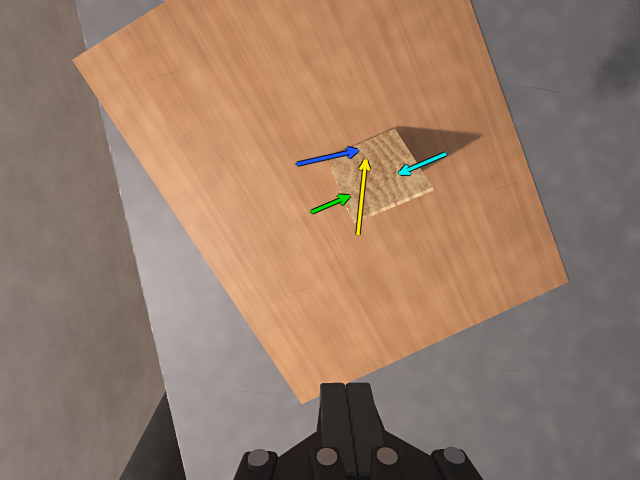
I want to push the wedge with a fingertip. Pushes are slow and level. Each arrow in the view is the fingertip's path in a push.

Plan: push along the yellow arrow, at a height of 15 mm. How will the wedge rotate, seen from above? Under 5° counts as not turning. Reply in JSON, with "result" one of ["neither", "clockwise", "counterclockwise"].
{"result": "clockwise"}
